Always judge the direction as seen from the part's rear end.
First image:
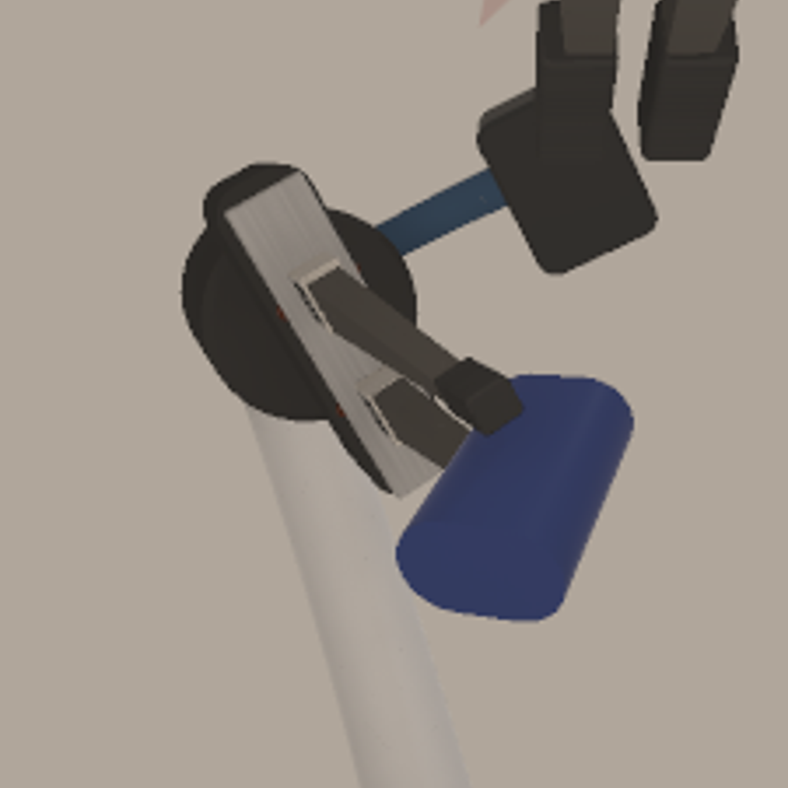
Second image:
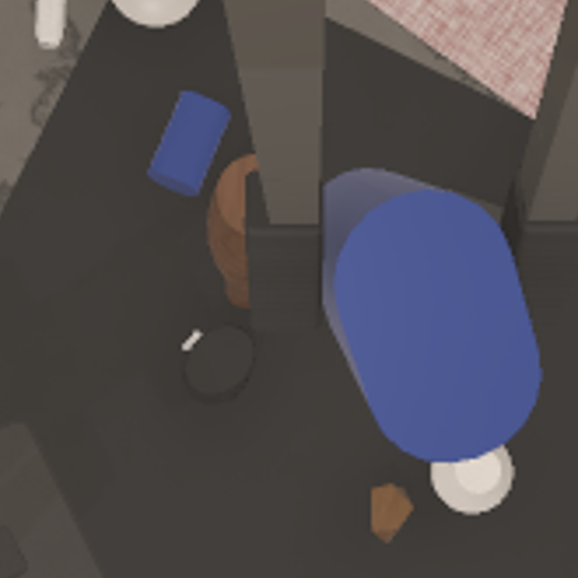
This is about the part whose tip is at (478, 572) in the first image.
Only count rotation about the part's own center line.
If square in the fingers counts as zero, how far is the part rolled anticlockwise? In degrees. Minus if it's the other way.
19
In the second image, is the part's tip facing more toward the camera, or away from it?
Away
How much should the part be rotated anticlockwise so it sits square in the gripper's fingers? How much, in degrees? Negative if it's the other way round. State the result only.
-19
